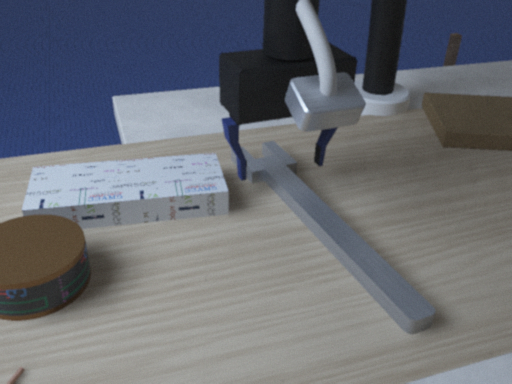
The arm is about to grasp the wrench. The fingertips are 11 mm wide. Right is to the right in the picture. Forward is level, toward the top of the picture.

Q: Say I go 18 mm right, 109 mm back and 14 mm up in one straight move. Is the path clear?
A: Yes.
